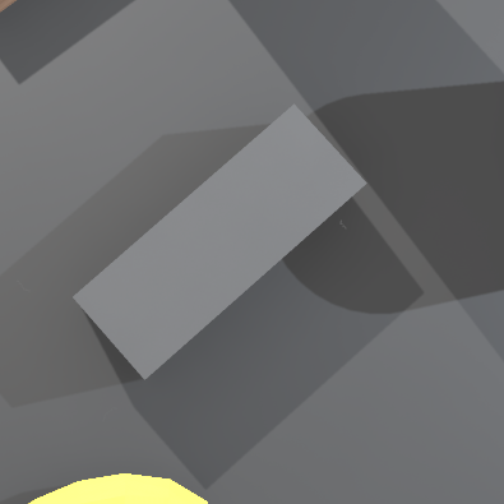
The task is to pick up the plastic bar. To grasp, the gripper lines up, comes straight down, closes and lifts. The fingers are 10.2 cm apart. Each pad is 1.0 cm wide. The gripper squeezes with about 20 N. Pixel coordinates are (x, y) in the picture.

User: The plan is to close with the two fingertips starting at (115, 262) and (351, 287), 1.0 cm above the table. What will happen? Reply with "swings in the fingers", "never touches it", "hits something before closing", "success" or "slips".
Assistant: hits something before closing
